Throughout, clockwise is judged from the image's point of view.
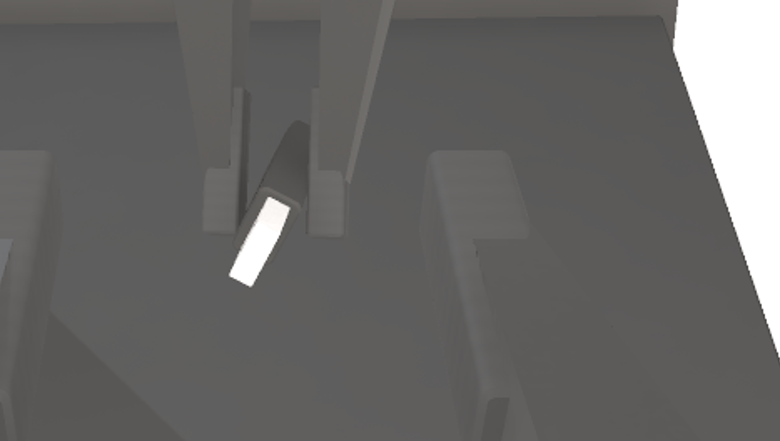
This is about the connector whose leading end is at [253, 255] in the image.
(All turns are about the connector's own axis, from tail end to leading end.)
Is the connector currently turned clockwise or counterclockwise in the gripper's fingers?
Clockwise
